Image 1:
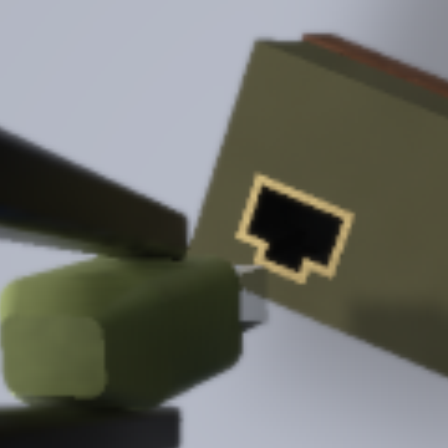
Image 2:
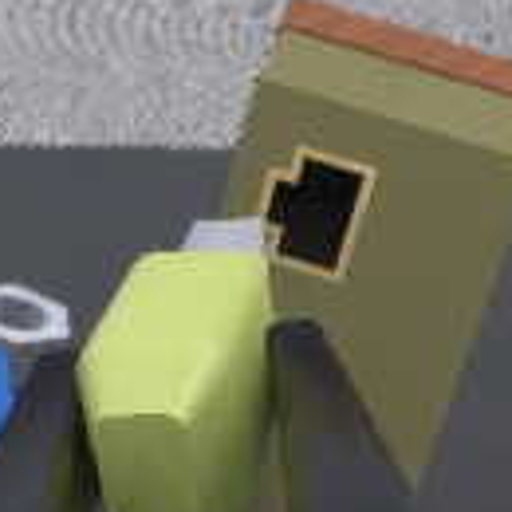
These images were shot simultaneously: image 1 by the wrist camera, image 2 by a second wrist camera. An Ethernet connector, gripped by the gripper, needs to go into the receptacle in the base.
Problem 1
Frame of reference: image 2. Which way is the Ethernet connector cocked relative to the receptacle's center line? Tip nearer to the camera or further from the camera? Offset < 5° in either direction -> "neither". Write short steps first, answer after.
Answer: If it were straight, the Ethernet connector would be seen about 25° from end-on
It's seen about 25° from end-on
Its tail end leans 25 - 25 = 0°
Answer: neither
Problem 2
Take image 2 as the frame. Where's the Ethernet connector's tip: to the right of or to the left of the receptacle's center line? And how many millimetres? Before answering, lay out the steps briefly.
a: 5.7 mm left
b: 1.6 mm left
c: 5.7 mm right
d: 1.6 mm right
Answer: Tip at [236, 274], receptacle at [319, 214]
Gap along the axis ≈ 20.5 mm
Pushed straight in, it lands at [268, 201]
Its miss has a component of 52.2 px to the left
Scale that way ≈ 9.14 px/mm
Offset = 52.2 / 9.14 = 5.7 mm
Answer: a
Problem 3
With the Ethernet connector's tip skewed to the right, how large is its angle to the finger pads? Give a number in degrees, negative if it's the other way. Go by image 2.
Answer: 12
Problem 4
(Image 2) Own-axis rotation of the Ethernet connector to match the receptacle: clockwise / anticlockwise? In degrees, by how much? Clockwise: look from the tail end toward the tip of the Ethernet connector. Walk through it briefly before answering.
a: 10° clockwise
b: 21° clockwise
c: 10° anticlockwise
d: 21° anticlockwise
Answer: Across its tip, its midline runs from [192, 276] to [280, 272]
Matched to the receptacle, that would run from [193, 261] to [278, 287]
So it's rolled about 21° anticlockwise
Answer: b
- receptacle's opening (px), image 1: [294, 226]
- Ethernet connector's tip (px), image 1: [221, 291]
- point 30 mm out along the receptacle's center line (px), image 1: [201, 255]
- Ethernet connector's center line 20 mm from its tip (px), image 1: [147, 319]
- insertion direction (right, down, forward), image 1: [0.23, -0.20, 0.95]
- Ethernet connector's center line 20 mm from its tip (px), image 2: [196, 362]
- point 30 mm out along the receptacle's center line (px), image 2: [278, 328]
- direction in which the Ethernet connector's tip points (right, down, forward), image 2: [0.19, -0.47, 0.86]
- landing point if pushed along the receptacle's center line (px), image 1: [283, 268]
